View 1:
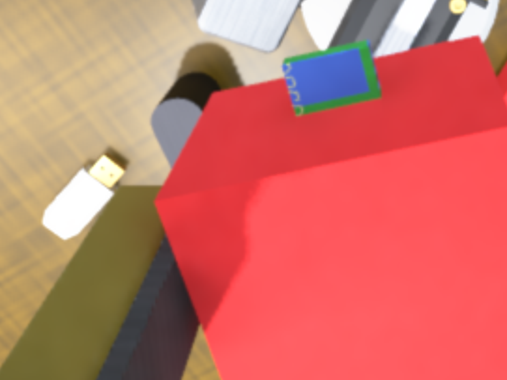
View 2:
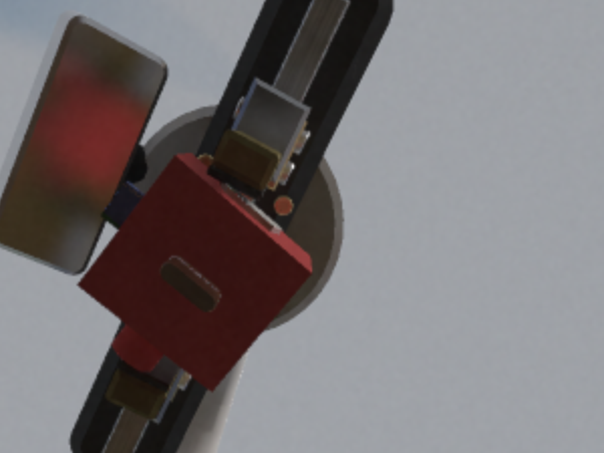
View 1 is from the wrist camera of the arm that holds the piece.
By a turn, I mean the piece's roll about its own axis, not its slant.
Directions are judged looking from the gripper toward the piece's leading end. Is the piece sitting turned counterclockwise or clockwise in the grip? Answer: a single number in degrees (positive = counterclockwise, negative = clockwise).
13
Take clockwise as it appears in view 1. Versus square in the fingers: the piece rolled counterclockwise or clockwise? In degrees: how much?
13° counterclockwise
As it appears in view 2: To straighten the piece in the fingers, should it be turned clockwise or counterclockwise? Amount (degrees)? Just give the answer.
13° counterclockwise
